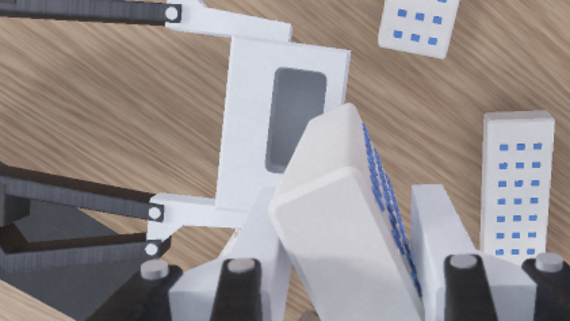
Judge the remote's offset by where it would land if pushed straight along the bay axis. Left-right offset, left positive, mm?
-21 mm
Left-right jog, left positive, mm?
21 mm
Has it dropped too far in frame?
Yes
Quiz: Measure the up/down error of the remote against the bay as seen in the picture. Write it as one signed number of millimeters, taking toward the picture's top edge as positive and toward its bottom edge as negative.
-14 mm
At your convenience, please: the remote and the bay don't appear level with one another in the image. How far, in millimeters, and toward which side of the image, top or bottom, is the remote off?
Toward the bottom, 14 mm
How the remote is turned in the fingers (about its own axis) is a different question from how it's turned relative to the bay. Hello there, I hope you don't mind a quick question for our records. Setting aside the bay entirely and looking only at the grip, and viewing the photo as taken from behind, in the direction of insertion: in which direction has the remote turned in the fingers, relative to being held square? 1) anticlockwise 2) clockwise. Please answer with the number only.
1
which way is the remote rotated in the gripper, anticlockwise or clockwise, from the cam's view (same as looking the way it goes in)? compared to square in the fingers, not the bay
anticlockwise
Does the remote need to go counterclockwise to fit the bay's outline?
No
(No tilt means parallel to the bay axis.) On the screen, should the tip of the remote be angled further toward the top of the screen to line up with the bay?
No
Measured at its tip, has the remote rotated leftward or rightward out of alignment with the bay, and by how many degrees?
Rightward, 2°
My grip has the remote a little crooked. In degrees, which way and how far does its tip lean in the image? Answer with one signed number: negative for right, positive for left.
-2°
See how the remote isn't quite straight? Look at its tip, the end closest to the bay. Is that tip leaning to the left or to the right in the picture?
Right
